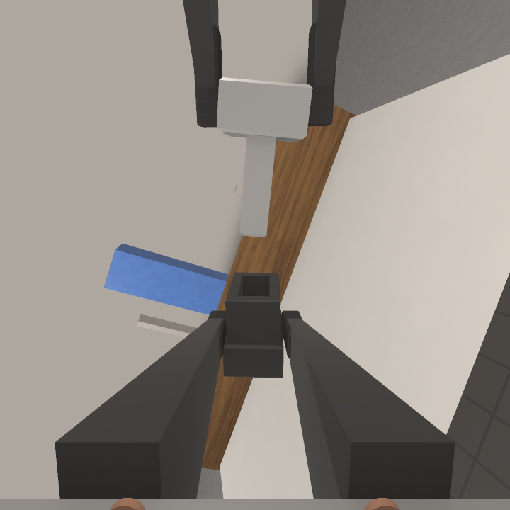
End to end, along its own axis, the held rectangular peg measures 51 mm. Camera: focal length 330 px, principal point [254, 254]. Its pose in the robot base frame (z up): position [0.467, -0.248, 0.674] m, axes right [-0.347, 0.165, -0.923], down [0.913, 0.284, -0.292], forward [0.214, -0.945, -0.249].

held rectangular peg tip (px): [254, 231]
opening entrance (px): [254, 284]
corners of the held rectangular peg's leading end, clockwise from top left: [246, 225], [264, 227], [263, 237], [242, 235]
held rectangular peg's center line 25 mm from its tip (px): [259, 166]
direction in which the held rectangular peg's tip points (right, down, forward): [-0.09, 0.95, 0.29]
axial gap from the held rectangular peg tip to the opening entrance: 25.3 mm
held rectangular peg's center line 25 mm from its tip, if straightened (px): [253, 165]
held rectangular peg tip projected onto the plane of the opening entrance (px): [254, 290]
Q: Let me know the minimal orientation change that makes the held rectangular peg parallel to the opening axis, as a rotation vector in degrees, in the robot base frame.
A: [0, 5, 1]
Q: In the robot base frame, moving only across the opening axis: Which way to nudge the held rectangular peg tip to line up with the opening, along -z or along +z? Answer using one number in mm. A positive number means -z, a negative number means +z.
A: 0.9
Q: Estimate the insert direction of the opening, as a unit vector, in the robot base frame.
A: [0.93, 0.00, -0.36]
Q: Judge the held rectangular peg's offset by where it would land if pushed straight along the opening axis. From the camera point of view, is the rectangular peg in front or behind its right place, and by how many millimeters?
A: In front, 5.6 mm
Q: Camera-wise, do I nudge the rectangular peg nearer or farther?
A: farther
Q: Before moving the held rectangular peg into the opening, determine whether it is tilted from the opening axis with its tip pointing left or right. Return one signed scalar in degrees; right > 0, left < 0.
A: -5
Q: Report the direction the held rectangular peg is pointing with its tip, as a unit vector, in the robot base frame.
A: [0.96, -0.02, -0.27]
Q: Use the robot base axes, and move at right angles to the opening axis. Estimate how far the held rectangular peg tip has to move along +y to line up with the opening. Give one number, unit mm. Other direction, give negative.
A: -5.6
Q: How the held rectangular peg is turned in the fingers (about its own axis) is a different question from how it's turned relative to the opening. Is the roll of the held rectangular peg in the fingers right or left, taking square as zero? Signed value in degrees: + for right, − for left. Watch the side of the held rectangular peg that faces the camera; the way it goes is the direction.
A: 0
